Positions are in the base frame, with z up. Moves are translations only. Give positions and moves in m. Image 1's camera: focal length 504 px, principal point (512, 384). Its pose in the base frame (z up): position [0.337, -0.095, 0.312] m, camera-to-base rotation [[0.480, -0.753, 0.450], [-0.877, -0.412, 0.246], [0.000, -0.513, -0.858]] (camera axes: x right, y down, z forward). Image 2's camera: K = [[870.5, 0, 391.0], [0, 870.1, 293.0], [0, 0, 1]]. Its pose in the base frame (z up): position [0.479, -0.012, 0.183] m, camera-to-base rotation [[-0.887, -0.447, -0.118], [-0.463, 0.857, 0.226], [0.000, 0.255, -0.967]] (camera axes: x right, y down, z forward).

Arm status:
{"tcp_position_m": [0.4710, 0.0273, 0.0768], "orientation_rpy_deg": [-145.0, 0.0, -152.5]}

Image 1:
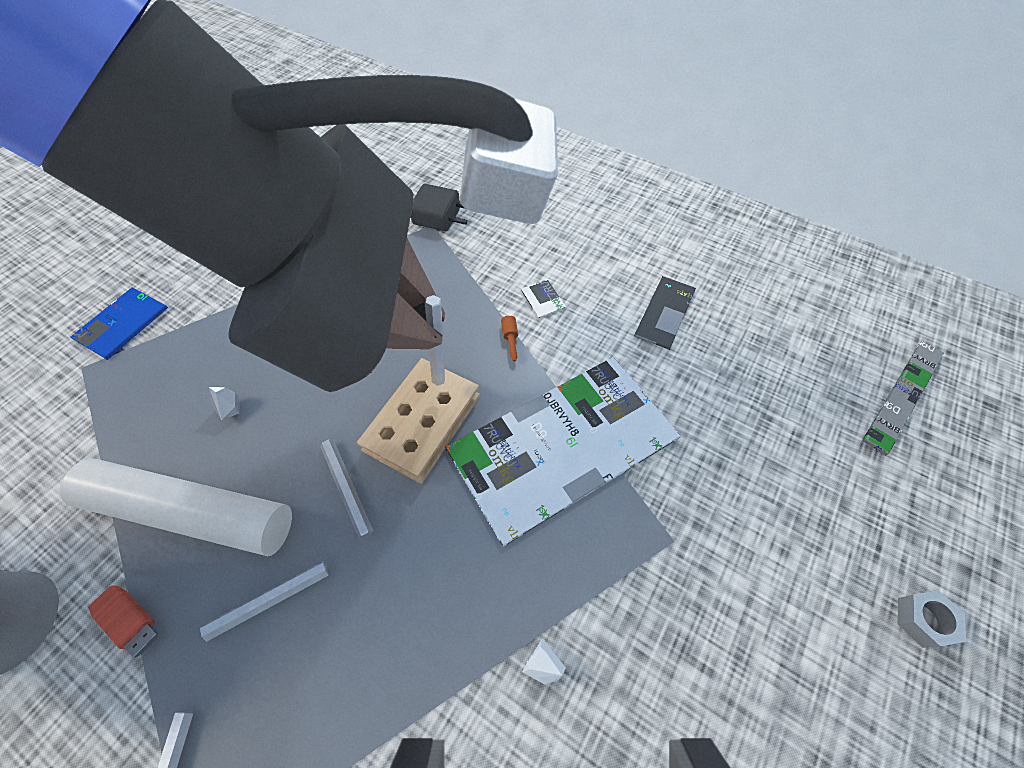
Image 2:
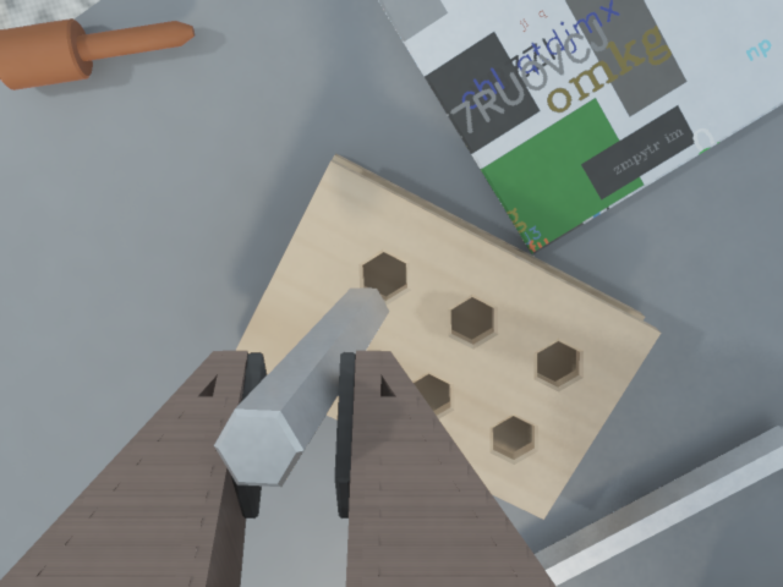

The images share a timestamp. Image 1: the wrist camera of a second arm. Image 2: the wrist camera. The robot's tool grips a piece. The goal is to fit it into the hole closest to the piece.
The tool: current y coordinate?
0.0273 m

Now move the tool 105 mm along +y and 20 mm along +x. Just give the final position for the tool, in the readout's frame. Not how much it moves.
[0.4910, 0.1323, 0.0768]
